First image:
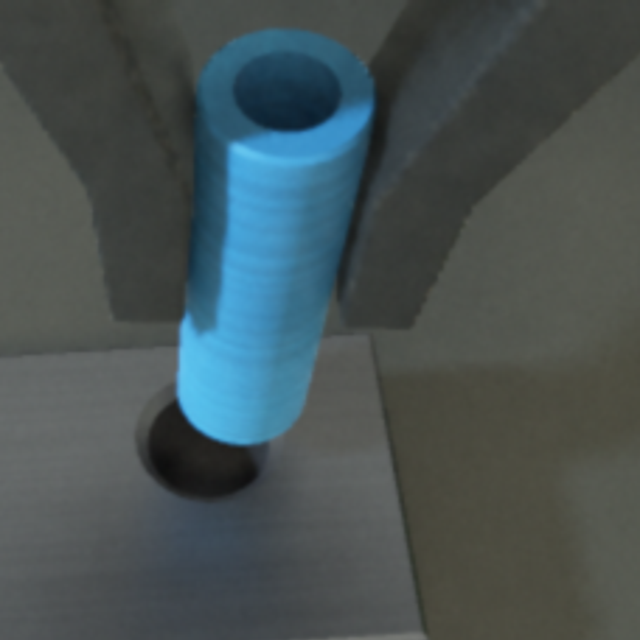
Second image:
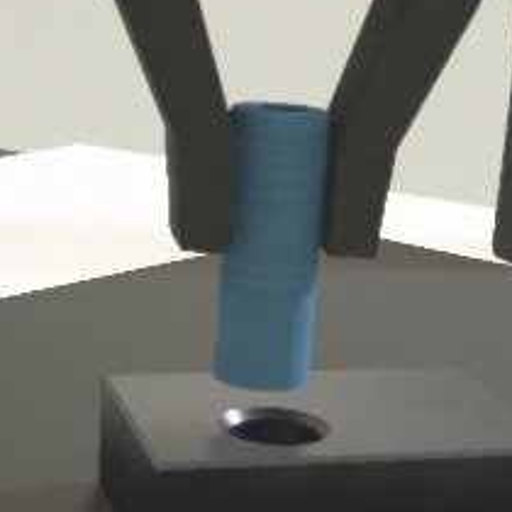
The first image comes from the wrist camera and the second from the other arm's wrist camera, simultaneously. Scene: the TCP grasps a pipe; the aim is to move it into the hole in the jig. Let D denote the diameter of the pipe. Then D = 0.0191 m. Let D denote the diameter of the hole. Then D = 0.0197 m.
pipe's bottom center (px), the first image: x=241, y=388
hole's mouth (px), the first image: x=209, y=437
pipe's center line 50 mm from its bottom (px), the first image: x=283, y=117
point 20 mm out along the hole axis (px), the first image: x=218, y=360
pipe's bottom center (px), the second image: x=260, y=376
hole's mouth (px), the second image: x=275, y=425
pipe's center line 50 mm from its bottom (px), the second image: x=279, y=125
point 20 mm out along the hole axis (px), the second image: x=282, y=332
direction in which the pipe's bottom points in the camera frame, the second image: [-0.07, 0.94, 0.34]
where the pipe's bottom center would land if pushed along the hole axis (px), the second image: x=256, y=428
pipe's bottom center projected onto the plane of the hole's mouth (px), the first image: x=235, y=429
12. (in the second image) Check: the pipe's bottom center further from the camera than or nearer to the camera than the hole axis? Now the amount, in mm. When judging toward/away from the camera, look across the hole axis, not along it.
nearer, 2.4 mm
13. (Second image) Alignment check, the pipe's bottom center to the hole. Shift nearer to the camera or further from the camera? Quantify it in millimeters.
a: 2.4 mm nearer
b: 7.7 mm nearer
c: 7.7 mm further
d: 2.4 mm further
d
